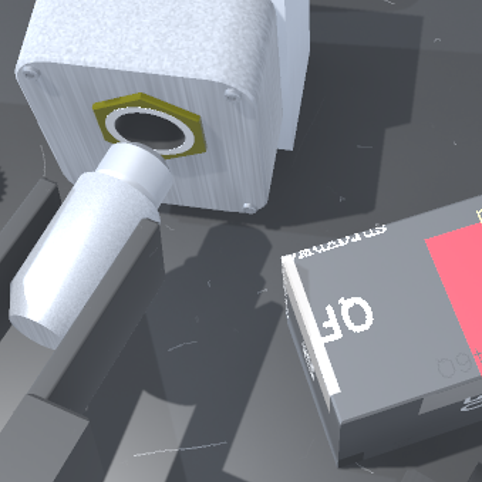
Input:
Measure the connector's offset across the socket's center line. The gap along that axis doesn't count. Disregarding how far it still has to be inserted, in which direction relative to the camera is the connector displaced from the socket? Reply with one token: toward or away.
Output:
away
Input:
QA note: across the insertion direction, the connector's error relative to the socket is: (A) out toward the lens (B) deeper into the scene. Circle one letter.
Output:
B
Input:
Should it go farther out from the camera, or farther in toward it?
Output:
Farther in toward the camera, 2.6 mm.
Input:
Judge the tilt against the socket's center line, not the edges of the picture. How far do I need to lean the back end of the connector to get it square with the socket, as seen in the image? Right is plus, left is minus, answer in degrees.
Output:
16°
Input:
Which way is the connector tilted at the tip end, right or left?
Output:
Right
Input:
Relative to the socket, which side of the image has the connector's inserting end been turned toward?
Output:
Right
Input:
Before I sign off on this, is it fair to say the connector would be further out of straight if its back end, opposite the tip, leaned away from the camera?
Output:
No
